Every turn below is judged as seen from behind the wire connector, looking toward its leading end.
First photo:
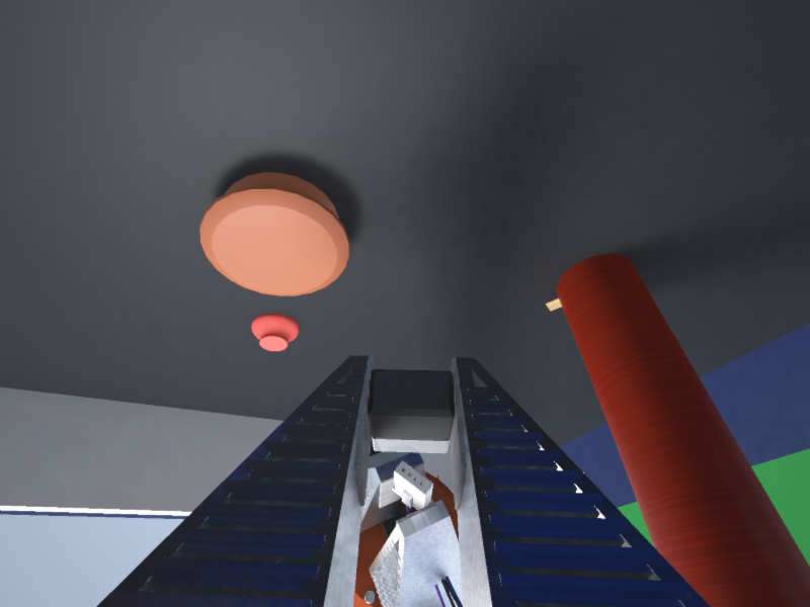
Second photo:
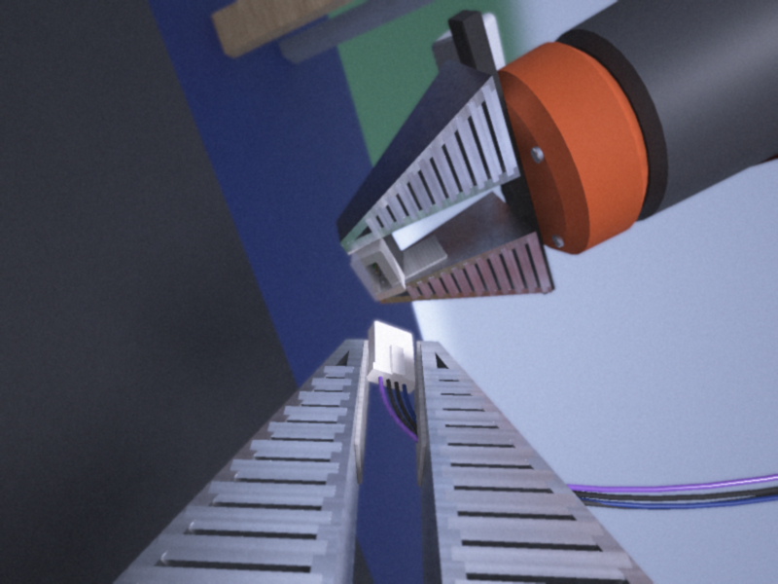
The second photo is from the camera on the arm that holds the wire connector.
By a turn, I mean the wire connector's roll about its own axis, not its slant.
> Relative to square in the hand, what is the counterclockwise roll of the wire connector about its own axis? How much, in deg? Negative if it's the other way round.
-28
